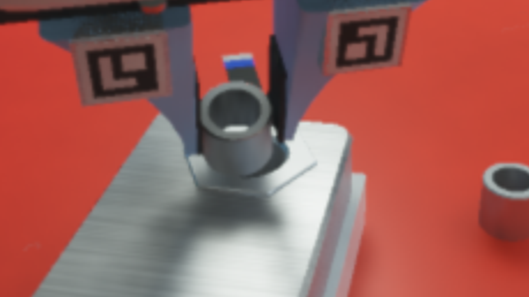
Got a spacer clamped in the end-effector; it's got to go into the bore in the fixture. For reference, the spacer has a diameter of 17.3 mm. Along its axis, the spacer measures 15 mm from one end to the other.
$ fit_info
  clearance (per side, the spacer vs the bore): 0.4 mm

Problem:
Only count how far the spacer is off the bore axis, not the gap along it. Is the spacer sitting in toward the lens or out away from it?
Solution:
in
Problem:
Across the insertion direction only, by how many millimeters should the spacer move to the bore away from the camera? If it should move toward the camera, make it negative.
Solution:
+3.1 mm
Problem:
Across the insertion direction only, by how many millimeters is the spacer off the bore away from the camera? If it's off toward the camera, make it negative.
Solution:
-3.1 mm
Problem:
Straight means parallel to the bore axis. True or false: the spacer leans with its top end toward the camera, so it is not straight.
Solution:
True
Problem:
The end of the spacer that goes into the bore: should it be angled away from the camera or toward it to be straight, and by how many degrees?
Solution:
Toward the camera, 23°
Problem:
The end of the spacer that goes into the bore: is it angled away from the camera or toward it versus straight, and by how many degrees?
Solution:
Away from the camera, 23°
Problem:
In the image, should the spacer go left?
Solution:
No
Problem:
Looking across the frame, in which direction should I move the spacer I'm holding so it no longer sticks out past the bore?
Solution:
To the right.
